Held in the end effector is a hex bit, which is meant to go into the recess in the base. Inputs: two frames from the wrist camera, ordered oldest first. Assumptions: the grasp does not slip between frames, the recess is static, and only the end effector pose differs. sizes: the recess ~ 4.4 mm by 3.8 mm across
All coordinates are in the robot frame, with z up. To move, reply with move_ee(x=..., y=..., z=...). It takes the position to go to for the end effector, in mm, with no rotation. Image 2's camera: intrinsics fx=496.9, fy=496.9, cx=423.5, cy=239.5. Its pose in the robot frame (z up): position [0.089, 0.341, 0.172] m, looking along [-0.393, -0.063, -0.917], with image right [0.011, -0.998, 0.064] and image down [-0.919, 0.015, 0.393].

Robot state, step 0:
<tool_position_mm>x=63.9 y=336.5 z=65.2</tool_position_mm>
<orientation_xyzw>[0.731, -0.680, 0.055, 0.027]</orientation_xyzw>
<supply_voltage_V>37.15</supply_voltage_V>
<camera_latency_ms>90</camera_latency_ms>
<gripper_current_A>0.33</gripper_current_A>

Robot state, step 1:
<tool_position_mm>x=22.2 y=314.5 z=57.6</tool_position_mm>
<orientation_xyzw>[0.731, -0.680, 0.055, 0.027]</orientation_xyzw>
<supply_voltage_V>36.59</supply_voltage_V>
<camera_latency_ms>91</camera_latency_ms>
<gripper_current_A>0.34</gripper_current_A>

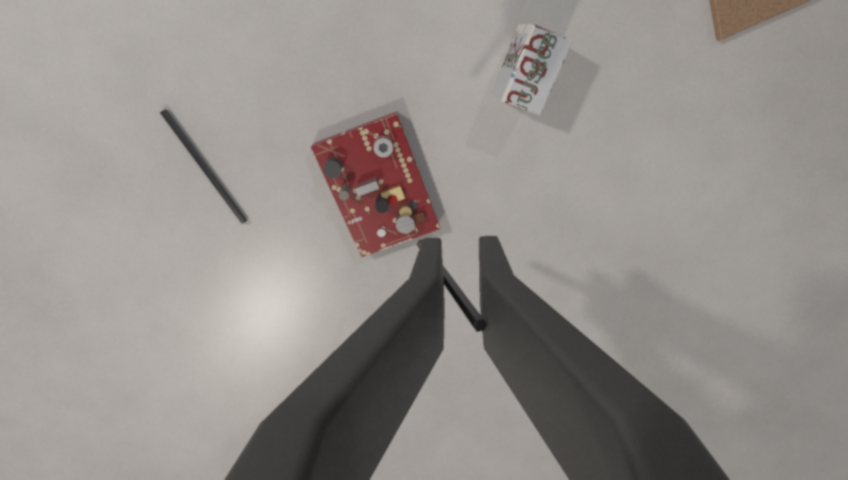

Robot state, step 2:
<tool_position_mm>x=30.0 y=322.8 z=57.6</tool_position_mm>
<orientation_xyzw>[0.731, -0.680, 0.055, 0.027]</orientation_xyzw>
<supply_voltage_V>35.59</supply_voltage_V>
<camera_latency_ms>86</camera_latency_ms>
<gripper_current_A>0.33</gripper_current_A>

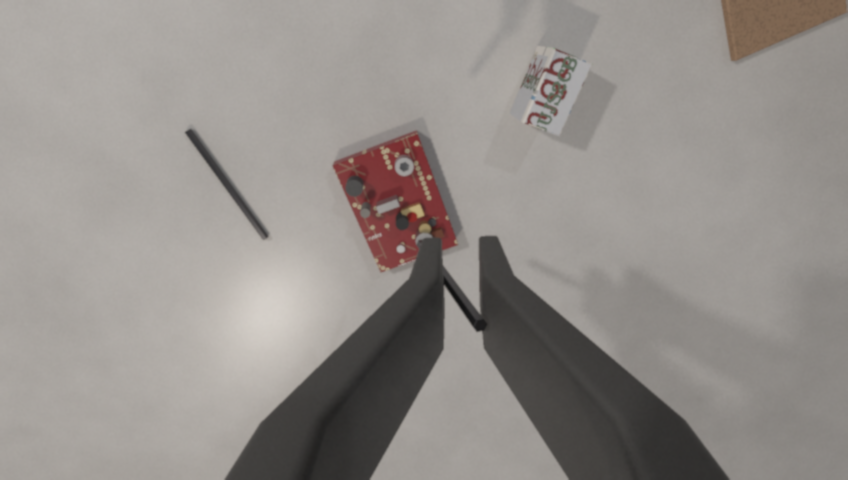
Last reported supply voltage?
35.59 V
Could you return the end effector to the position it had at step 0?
move_ee(x=63.9, y=336.5, z=65.2)
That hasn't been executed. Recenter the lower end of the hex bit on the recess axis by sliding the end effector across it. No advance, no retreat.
move_ee(x=41.1, y=326.6, z=57.6)
